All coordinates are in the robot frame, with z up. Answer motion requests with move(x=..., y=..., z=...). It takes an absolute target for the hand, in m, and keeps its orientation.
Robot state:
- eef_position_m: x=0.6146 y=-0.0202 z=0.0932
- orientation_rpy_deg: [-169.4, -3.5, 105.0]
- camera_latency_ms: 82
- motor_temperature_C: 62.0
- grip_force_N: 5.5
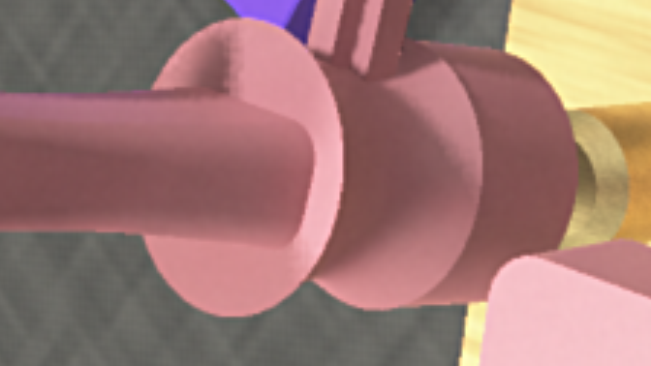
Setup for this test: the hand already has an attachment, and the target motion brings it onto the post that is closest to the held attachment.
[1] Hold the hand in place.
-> move(x=0.6146, y=-0.0202, z=0.0932)
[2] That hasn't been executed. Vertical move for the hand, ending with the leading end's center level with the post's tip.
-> move(x=0.6146, y=-0.0202, z=0.0836)
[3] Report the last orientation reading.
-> [-169.4, -3.5, 105.0]
